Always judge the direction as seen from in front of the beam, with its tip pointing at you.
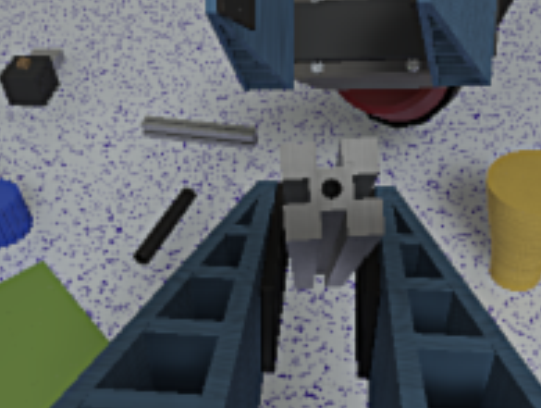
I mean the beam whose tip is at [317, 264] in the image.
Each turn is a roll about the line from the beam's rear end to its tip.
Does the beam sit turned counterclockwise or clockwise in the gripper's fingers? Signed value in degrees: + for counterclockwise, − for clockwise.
-7.4
